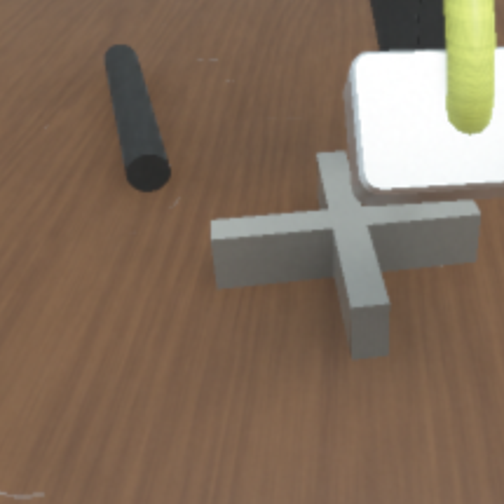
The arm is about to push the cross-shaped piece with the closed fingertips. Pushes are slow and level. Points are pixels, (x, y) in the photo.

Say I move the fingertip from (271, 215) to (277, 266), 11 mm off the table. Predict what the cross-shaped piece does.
It slides, and turns counterclockwise by about 20° (seen from above).
